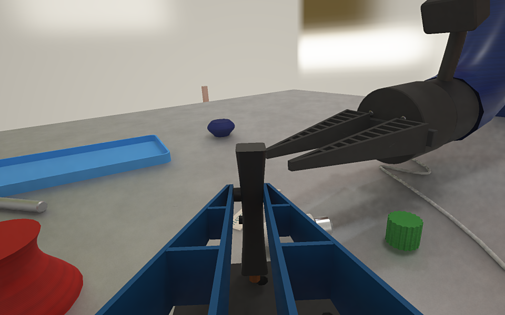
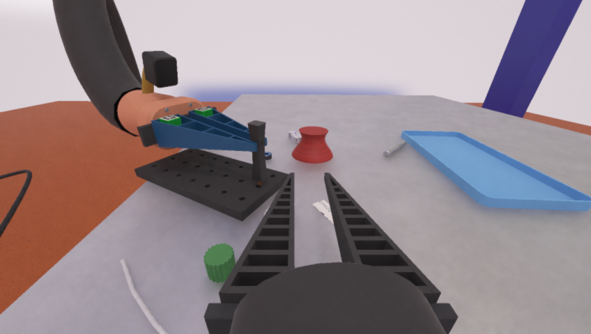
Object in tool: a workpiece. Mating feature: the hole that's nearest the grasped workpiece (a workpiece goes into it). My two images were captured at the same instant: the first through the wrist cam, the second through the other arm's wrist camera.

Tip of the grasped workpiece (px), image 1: (254, 279)
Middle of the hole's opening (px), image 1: (261, 280)
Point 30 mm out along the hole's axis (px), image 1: (259, 234)
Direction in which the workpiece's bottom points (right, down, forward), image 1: [0.03, 0.95, 0.31]
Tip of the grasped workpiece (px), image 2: (260, 184)
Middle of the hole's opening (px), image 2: (258, 186)
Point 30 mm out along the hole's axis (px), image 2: (256, 163)
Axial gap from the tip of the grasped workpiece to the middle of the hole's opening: 1 mm
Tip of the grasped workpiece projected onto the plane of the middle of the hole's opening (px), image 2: (260, 184)
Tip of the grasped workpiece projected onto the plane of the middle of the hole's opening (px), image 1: (254, 280)

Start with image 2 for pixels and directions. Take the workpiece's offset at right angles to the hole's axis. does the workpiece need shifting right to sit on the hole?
no

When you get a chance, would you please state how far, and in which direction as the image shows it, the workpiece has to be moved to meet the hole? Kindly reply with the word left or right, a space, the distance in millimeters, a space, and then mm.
left 2 mm

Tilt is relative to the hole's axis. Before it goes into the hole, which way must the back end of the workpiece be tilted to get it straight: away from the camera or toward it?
The back end must be tilted 2° away from the camera.

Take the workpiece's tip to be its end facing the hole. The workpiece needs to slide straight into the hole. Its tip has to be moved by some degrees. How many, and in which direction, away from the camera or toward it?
2 degrees, toward the camera.

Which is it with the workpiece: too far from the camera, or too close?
Too far from the camera, 3 mm.

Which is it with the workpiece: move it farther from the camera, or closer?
Move it closer to the camera, 3 mm.
